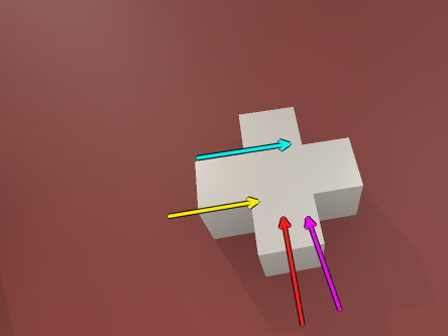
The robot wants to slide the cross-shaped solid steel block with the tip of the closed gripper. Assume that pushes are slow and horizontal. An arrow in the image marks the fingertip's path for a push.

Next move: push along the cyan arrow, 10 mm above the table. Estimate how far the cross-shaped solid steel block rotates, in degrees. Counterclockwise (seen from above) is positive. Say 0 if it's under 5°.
-35
